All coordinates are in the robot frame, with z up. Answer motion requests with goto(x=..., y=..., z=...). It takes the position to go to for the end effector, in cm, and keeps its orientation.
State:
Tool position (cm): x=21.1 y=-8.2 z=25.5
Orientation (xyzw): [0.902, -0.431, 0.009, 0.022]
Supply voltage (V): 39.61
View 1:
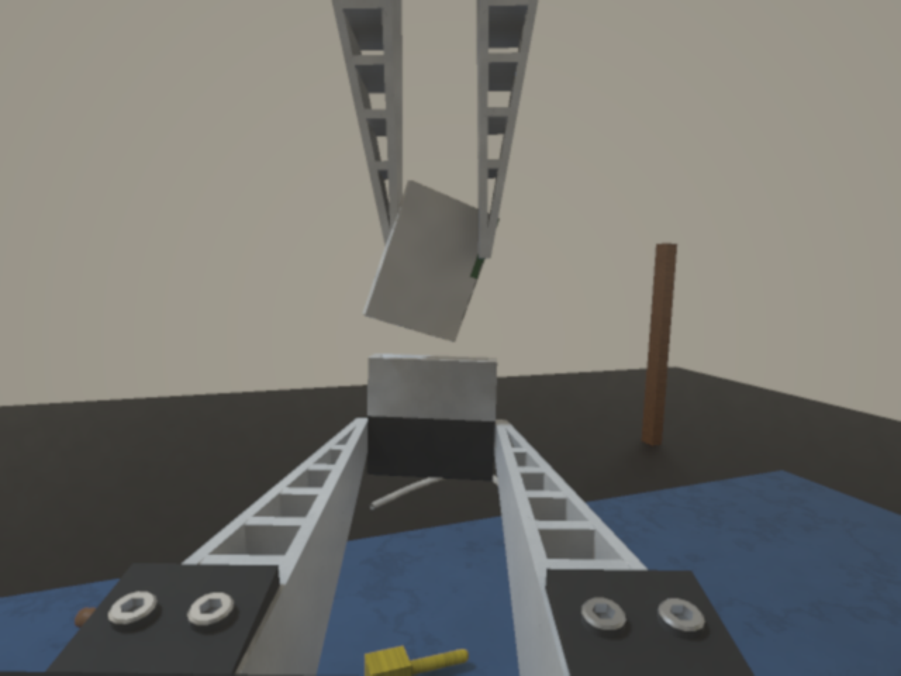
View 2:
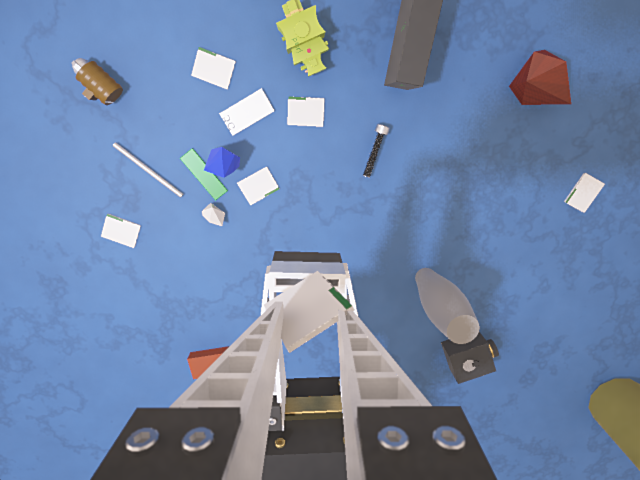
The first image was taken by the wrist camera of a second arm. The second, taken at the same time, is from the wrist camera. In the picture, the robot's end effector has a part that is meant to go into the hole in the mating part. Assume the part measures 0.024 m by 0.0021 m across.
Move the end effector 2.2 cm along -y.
goto(x=21.1, y=-10.4, z=25.5)
